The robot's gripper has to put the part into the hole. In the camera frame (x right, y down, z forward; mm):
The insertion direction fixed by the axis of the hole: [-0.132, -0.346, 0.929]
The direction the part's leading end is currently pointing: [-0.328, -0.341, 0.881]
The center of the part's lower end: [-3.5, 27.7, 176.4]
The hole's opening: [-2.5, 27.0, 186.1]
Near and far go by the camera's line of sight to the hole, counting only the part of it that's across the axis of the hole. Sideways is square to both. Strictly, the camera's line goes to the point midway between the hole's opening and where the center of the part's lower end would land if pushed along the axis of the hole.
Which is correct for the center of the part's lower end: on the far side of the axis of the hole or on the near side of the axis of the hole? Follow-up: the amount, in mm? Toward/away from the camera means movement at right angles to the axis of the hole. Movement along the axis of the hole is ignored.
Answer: Near side, 3 mm
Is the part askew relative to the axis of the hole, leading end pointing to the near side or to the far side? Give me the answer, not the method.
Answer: Near side
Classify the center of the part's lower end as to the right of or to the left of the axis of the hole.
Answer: Left
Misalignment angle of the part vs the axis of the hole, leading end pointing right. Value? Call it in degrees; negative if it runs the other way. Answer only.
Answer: -11
